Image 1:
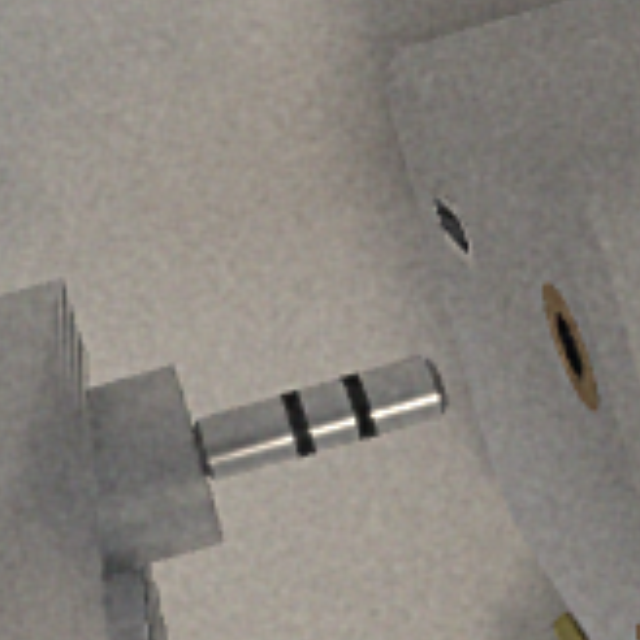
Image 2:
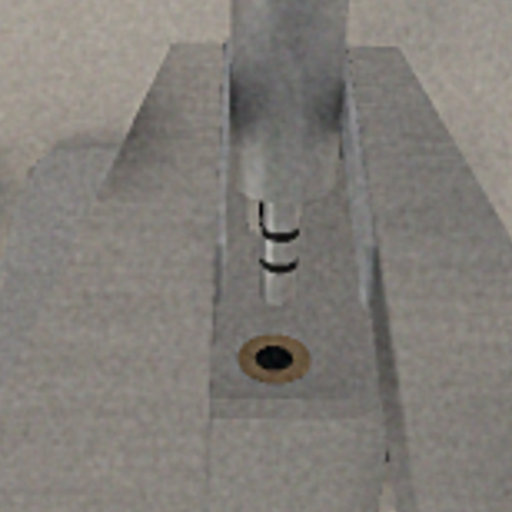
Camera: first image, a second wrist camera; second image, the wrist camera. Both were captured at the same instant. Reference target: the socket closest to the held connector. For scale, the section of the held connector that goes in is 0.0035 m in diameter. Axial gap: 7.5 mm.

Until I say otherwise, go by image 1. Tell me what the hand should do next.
It's lined up and straight, so guide it straight in.
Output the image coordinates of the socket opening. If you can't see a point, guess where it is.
[570, 345]
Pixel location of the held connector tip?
[439, 383]
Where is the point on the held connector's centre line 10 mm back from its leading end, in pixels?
[266, 432]
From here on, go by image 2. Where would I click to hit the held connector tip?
[277, 298]
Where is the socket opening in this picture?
[274, 358]
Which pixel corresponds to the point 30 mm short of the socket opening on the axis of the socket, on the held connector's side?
[284, 91]
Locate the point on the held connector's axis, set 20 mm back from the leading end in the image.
[285, 116]
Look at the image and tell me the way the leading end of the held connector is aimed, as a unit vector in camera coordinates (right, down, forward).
[-0.02, 0.88, 0.48]
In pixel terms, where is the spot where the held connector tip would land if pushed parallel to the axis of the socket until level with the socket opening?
[275, 359]
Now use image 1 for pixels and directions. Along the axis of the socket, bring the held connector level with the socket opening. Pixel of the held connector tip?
[570, 345]
